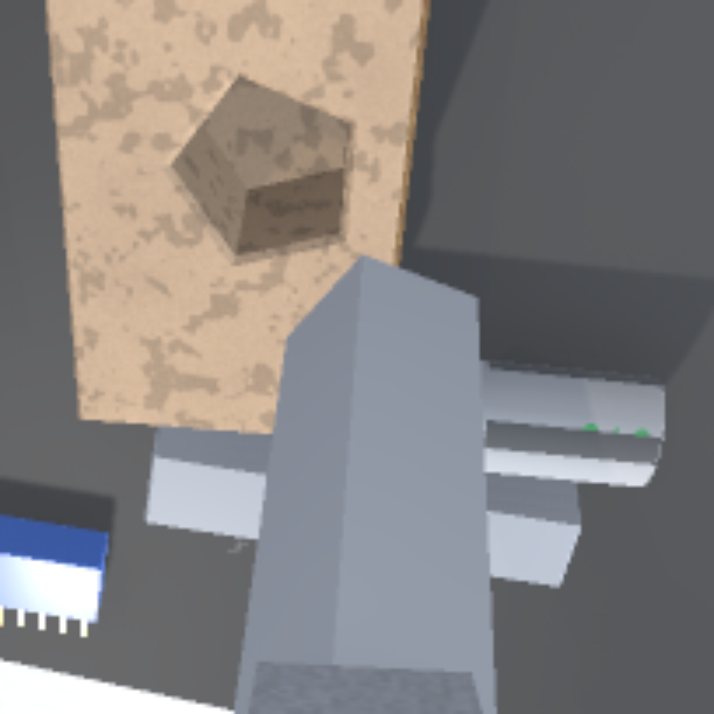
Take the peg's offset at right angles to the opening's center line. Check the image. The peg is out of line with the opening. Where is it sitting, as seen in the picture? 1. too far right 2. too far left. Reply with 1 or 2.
1
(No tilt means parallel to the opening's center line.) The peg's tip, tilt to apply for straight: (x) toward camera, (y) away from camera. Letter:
y
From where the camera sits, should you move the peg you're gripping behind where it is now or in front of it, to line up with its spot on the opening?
In front
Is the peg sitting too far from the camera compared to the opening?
Yes
